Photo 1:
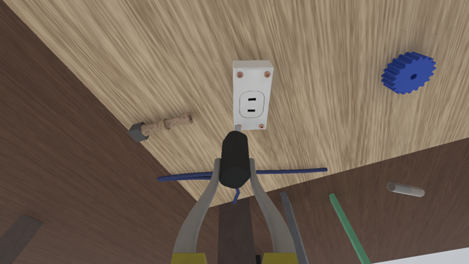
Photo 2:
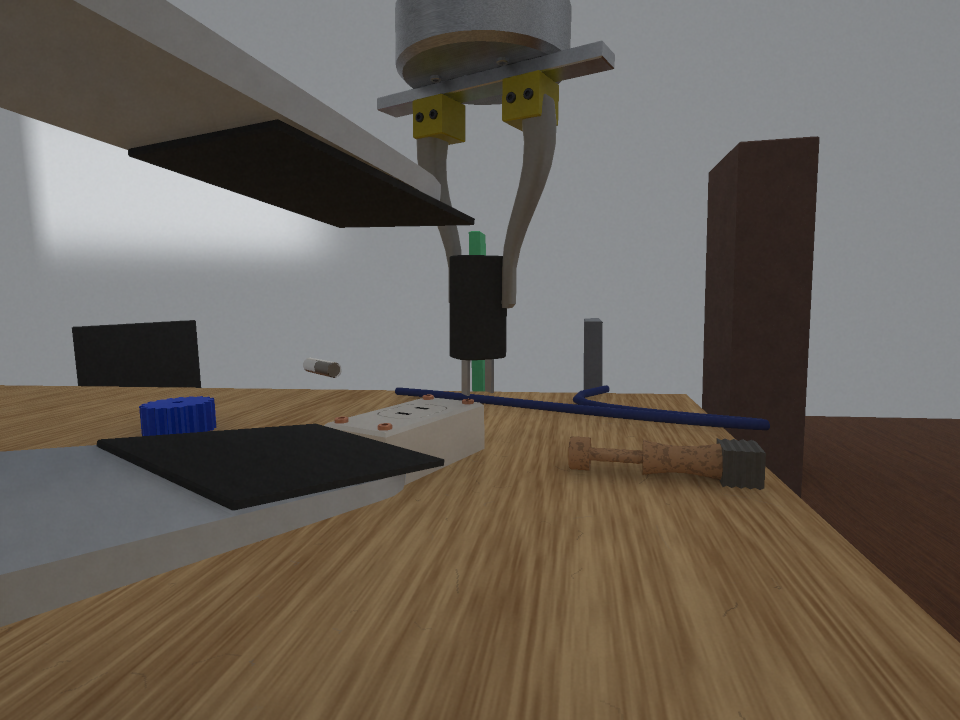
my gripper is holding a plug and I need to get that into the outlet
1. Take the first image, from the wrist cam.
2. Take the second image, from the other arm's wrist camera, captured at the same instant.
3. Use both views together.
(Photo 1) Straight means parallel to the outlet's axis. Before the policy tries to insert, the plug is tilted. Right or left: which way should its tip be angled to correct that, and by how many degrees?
Left, 2 degrees

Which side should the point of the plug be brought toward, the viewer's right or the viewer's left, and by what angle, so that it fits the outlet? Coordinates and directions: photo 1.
The viewer's left, 2°

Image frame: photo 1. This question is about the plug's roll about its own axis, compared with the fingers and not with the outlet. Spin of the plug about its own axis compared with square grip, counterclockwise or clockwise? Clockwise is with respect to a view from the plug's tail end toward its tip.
clockwise

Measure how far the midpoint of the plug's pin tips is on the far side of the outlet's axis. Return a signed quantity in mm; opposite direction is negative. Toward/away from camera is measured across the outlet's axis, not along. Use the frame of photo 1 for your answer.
+24.6

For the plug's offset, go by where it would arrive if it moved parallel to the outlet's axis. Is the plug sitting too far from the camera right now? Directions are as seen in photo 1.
Yes

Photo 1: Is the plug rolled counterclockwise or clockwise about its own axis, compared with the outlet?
clockwise

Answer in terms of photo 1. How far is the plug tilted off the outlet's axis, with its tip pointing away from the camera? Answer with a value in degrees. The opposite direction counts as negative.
+1
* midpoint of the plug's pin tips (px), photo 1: x=234, y=130
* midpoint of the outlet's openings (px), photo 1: x=251, y=105
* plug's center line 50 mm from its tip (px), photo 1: x=234, y=165
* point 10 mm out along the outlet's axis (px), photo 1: x=252, y=110
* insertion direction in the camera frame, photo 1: [-0.04, -0.61, 0.79]
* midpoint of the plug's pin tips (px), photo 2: x=477, y=393
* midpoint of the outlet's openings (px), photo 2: x=412, y=410
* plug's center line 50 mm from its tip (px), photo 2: x=478, y=287
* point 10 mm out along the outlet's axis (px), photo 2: x=412, y=388
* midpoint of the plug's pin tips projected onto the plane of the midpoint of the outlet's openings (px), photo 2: x=477, y=403
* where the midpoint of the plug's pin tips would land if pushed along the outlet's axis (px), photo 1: x=234, y=127
